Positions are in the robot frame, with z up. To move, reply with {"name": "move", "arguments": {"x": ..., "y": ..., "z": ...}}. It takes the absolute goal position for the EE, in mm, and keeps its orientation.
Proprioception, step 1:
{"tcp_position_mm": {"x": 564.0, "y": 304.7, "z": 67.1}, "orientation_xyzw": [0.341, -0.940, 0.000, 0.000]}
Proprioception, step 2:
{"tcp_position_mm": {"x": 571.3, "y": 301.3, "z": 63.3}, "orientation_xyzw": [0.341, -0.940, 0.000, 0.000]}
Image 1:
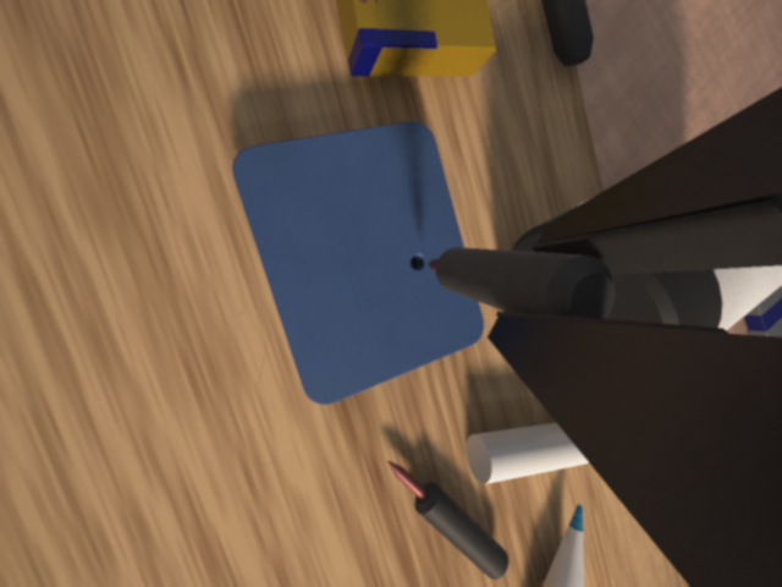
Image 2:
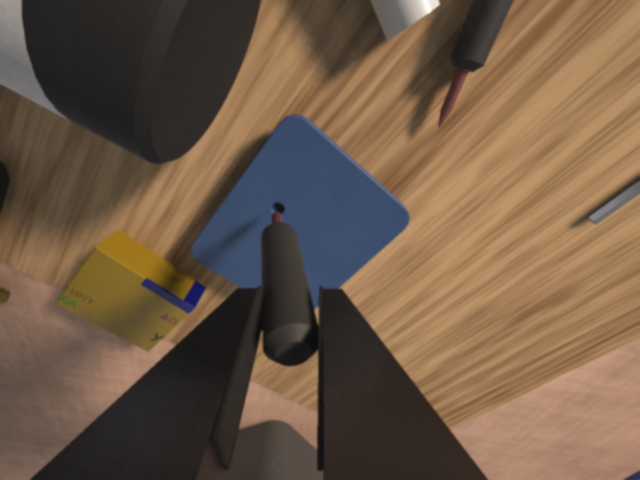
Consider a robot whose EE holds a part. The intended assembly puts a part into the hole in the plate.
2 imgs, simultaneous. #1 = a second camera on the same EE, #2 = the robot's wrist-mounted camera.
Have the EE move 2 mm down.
{"name": "move", "arguments": {"x": 571.3, "y": 301.3, "z": 61.3}}

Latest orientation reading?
[0.341, -0.940, 0.000, 0.000]

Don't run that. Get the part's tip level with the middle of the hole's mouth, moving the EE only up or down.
{"name": "move", "arguments": {"x": 571.3, "y": 301.3, "z": 58.3}}
